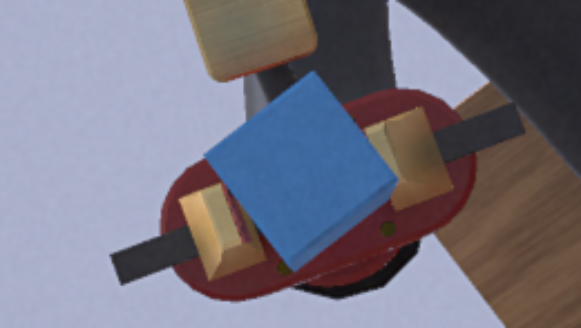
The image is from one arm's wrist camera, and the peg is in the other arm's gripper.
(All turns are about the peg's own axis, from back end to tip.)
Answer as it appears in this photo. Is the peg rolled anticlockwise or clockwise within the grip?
anticlockwise

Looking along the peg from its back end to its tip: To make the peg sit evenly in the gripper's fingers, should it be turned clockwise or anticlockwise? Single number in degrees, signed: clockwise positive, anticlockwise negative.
-17

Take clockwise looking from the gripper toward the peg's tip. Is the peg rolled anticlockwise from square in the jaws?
no

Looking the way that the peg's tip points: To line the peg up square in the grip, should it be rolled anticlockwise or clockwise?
anticlockwise
